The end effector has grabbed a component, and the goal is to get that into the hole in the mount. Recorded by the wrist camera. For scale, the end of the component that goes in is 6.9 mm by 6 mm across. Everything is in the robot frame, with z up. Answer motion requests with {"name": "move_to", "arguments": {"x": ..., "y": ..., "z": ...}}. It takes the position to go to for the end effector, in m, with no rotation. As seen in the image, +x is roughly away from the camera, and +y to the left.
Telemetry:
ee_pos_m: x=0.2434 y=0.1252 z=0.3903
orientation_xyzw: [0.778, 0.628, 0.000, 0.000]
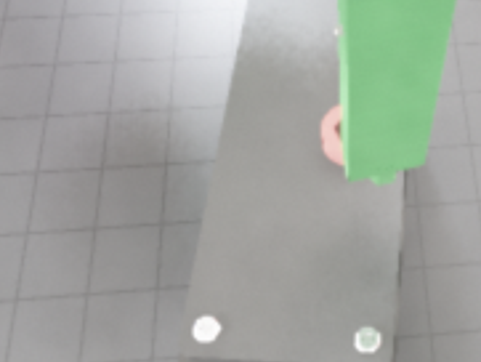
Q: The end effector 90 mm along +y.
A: {"name": "move_to", "arguments": {"x": 0.2434, "y": 0.2152, "z": 0.3903}}
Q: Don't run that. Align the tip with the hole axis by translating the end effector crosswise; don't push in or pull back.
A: {"name": "move_to", "arguments": {"x": 0.2612, "y": 0.1299, "z": 0.3903}}
